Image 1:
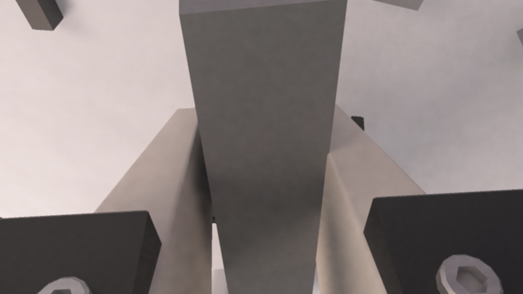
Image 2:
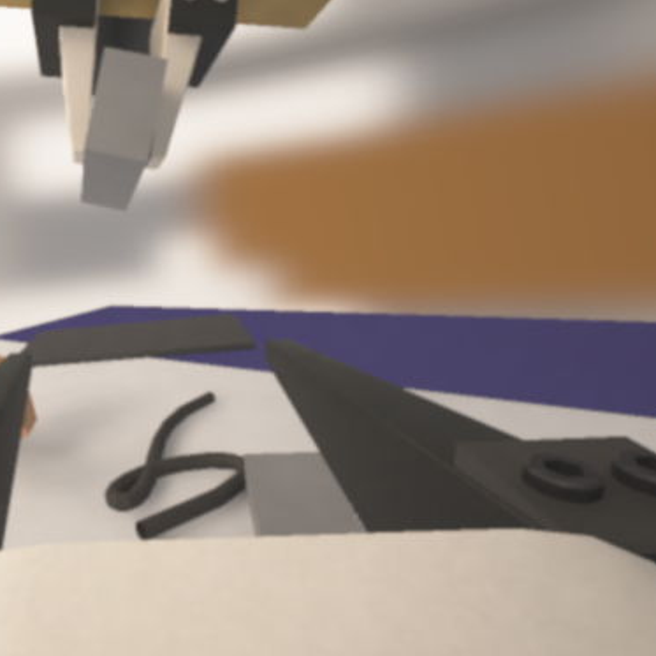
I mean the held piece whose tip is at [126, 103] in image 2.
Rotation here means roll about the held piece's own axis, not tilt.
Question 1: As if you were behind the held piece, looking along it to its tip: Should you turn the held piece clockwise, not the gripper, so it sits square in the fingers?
Yes

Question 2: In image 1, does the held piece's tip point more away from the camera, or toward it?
Away

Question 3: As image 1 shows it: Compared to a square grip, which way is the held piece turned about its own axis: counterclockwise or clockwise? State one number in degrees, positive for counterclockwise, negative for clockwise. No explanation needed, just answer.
7

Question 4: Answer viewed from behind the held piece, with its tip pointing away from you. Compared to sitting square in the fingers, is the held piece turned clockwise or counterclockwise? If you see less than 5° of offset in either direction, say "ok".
Counterclockwise

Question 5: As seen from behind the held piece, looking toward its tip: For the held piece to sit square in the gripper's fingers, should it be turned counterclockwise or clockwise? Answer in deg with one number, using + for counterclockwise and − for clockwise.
-7
